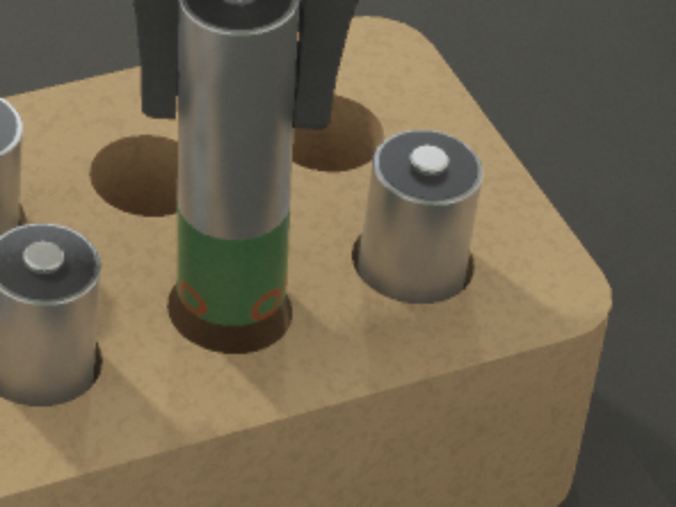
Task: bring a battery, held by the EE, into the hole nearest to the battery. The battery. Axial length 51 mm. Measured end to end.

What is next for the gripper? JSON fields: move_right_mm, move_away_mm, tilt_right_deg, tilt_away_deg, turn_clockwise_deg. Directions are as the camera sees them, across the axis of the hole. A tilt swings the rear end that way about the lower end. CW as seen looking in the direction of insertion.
{"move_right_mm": 0.0, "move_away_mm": -1.4, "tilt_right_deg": 3, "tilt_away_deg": 1, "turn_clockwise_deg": 0}
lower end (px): (231, 287)
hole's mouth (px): (229, 308)
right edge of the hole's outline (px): (292, 315)
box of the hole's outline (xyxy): [167, 264, 292, 354]
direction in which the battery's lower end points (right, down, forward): [0.01, 0.78, 0.63]
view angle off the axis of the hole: 44.9 degrees
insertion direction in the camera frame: [-0.05, 0.78, 0.62]
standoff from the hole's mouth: 2 mm
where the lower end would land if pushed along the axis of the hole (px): (230, 300)
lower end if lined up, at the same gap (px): (231, 295)
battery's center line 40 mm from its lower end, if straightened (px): (257, 53)
